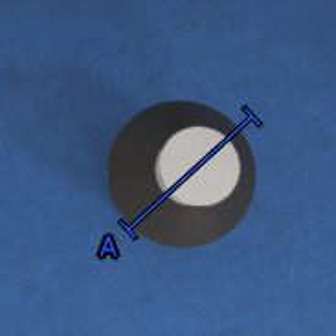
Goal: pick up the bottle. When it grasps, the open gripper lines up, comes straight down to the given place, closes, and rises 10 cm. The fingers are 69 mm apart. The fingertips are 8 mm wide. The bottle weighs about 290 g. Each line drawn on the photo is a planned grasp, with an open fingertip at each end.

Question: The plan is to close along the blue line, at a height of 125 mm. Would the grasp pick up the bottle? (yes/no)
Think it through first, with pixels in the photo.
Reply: Open fingertips: (128, 229) and (252, 116)
Way in: clear.
The fingers overlap it by 21 mm from their tips.
Width at the pads: 27 mm
Once gripped, the pads press on it head-on.
Weight: about 290 g
Center of mass: (172, 178), 1 mm horizontally from the middle of where it's gripped
The pads can hold that.
Answer: yes
